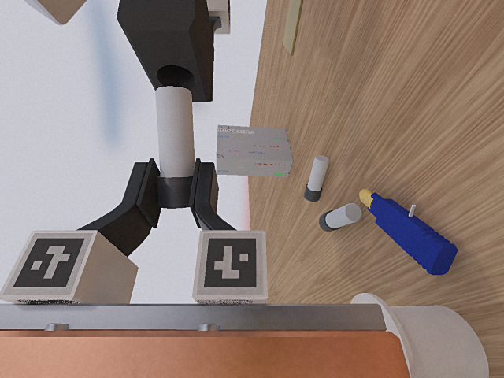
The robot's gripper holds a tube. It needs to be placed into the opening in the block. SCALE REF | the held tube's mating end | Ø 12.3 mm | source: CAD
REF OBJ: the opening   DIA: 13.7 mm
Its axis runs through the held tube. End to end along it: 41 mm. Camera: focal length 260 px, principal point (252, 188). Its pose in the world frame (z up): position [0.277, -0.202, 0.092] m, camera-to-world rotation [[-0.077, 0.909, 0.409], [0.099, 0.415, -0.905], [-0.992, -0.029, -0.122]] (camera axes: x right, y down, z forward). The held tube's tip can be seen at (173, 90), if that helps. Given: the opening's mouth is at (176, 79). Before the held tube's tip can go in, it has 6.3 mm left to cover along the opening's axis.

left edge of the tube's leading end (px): (156, 89)
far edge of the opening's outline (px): (175, 90)
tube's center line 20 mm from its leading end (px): (176, 148)
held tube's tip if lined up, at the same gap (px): (175, 93)
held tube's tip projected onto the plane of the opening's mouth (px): (175, 75)
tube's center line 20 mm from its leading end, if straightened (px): (169, 142)
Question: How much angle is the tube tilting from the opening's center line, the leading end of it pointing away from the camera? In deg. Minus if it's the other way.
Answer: -22
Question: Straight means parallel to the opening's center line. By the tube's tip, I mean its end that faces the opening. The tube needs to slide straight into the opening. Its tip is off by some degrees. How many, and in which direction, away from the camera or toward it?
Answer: 22 degrees, toward the camera.
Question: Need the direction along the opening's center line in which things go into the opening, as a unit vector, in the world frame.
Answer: [-0.76, -0.66, 0.00]
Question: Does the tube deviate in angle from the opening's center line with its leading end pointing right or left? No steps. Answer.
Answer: left
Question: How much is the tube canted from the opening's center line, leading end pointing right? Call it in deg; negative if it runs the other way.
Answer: -8
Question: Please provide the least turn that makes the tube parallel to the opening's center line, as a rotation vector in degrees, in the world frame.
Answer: [2, -3, 23]
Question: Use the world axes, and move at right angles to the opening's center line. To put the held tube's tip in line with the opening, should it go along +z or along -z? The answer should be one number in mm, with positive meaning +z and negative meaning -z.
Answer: -0.4
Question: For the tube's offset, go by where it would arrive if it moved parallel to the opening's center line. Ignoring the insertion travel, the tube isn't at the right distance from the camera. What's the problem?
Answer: It's too close to the camera.
